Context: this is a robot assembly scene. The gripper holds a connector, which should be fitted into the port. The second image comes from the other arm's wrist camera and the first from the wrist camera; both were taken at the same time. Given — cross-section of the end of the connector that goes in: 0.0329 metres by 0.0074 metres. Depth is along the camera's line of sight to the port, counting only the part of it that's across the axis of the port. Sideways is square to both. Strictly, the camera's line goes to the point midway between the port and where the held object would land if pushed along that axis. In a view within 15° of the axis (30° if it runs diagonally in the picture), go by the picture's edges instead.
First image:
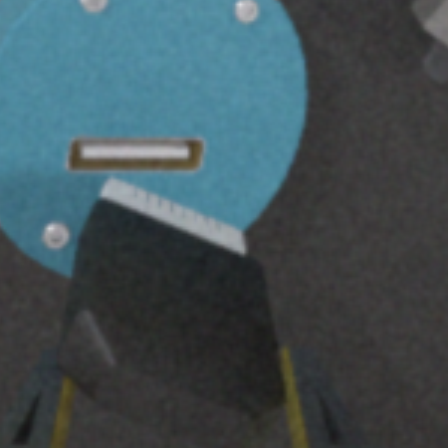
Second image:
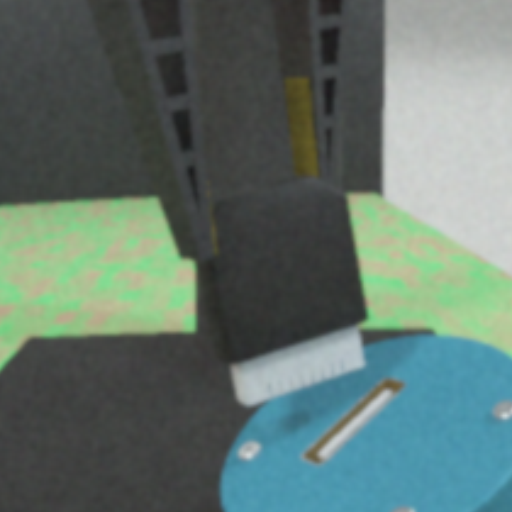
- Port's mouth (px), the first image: (137,154)
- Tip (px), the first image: (170,218)
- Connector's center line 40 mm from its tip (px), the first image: (172,361)
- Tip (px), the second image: (302,382)
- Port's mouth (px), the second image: (354,419)
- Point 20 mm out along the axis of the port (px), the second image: (327,358)
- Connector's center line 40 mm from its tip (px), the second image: (270,227)
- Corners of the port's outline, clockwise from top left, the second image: (300,457), (386,377), (406,383), (320,465)
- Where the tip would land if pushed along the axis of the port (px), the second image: (322,424)
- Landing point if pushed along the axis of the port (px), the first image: (152,184)
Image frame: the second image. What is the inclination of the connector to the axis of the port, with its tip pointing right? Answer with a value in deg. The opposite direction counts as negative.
-13
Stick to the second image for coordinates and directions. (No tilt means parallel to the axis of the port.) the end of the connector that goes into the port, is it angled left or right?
left
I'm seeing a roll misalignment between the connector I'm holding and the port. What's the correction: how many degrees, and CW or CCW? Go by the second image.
14° CCW
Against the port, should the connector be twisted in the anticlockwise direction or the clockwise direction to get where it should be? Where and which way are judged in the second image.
anticlockwise
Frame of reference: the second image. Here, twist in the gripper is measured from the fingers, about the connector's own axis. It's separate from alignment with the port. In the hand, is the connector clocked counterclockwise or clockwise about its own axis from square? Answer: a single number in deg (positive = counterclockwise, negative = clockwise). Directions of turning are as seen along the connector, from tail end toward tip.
-24
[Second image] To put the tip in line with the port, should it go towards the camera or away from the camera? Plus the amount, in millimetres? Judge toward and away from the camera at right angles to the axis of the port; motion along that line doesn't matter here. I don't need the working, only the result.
Towards, 3.9 mm
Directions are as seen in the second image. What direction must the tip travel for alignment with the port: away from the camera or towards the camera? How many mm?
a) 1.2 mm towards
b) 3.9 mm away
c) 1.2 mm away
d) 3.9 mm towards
d
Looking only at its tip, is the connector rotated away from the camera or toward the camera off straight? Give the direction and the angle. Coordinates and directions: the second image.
Toward the camera, 12°
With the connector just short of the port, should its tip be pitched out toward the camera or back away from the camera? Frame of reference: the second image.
Back away from the camera
